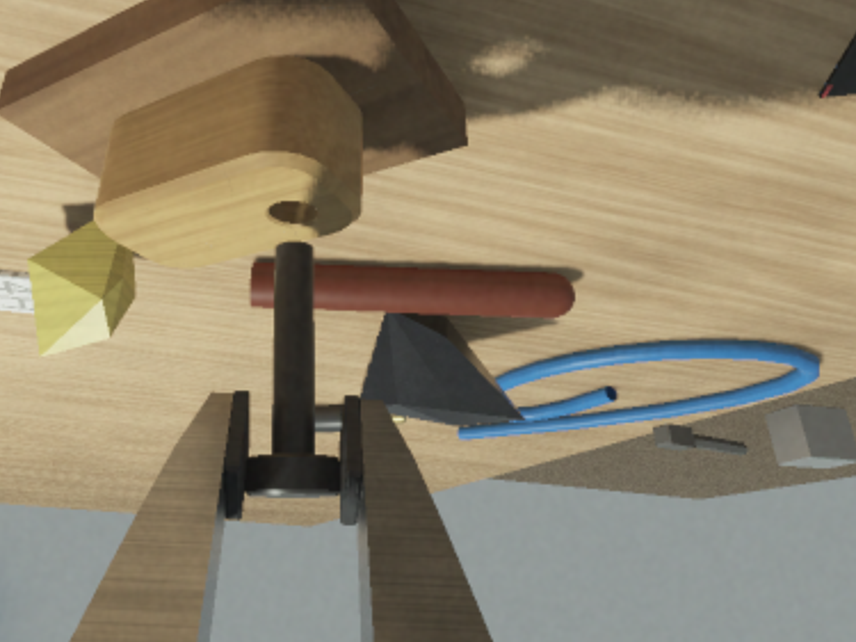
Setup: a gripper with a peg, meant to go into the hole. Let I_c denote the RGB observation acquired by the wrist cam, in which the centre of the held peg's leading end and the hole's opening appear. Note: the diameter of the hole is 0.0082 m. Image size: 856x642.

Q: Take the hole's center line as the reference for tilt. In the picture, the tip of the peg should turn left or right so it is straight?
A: right
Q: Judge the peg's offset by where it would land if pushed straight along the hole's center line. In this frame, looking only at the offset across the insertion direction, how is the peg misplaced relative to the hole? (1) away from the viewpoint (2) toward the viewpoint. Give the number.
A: 1
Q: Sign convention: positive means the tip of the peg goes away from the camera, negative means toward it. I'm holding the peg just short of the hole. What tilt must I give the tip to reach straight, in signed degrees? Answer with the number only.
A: 5
